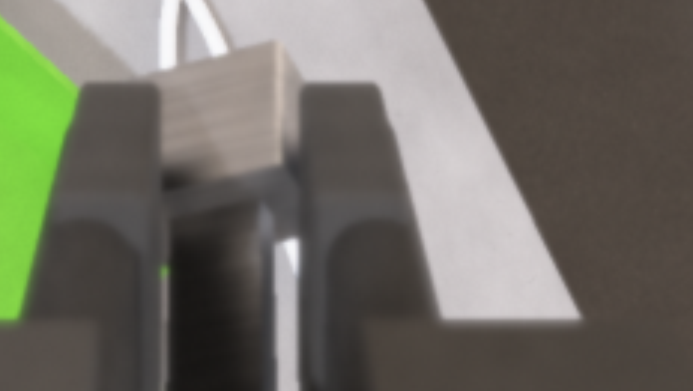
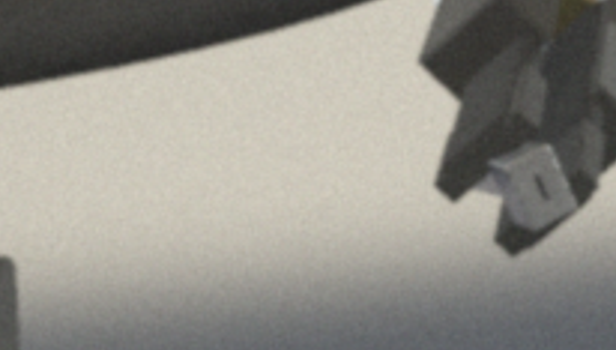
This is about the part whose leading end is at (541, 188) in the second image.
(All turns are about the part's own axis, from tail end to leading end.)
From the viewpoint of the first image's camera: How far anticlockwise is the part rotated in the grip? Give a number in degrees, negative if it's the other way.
22
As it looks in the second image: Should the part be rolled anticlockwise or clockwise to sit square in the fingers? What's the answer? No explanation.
Anticlockwise
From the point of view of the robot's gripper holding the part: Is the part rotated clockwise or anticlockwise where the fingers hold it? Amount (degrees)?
Anticlockwise, 22 degrees
